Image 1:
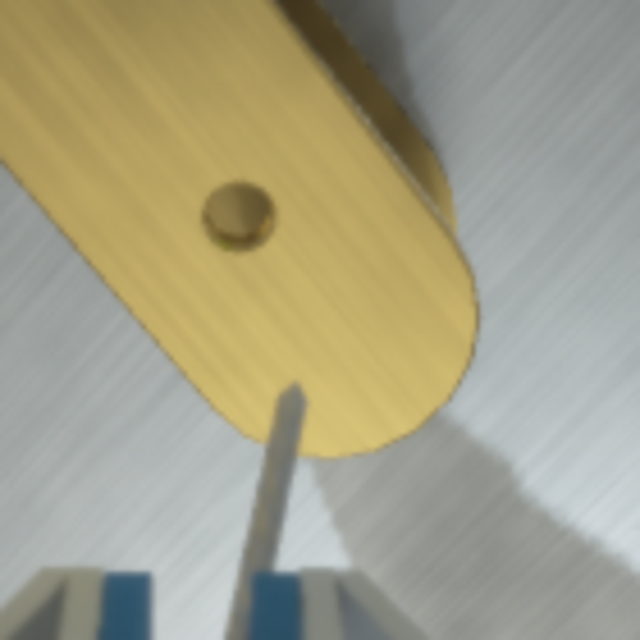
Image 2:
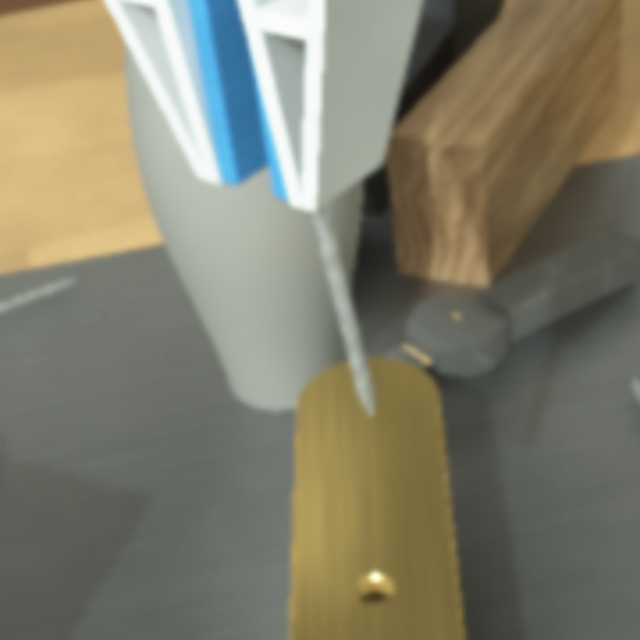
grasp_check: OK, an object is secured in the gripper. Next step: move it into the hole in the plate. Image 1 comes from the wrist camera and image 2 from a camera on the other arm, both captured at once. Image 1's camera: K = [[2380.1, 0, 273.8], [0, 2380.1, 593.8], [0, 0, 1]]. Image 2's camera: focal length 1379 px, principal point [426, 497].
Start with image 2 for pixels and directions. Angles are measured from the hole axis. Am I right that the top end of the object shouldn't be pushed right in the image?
No
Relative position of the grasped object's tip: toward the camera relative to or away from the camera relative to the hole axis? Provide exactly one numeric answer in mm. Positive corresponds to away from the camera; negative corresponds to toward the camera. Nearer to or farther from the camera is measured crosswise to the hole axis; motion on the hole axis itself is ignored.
-2.1
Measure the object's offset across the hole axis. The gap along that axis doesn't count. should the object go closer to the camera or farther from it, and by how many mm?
farther from the camera, 2.1 mm
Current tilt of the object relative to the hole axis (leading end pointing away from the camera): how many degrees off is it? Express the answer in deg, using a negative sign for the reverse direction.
-3
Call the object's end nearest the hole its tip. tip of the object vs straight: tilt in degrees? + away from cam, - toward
-3°
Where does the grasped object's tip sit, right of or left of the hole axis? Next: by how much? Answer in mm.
Right, 2.4 mm
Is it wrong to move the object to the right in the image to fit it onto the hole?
Yes
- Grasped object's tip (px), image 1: [296, 382]
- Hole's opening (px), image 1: [239, 217]
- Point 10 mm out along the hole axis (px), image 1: [241, 267]
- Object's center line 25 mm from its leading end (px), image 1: [253, 587]
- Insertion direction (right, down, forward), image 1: [-0.02, -0.48, 0.88]
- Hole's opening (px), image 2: [373, 589]
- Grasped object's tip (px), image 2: [372, 416]
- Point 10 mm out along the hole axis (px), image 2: [366, 532]
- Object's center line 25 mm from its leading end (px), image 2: [323, 225]
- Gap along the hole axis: 29.7 mm
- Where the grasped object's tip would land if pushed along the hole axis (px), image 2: [392, 597]
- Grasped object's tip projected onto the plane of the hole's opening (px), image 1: [283, 217]
